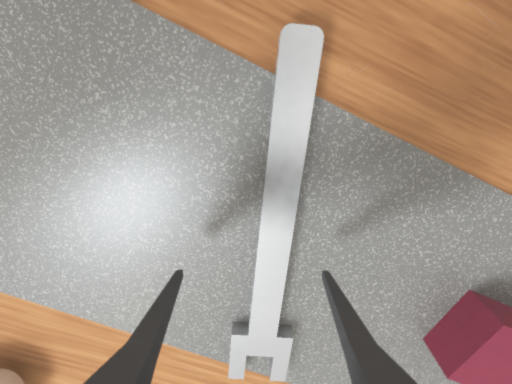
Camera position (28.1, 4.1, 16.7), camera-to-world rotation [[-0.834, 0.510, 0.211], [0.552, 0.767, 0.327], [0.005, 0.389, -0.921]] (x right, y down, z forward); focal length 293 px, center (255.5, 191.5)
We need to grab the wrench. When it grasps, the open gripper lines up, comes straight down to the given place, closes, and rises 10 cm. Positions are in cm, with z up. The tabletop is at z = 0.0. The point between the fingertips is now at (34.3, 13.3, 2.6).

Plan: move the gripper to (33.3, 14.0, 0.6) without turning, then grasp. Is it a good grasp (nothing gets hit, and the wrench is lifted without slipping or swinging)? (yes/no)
yes

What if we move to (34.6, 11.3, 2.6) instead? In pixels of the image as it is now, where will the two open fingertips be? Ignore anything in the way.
(157, 251) and (301, 252)

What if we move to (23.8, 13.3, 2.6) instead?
(342, 180) and (500, 181)

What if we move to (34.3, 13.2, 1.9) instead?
(184, 264) and (318, 264)
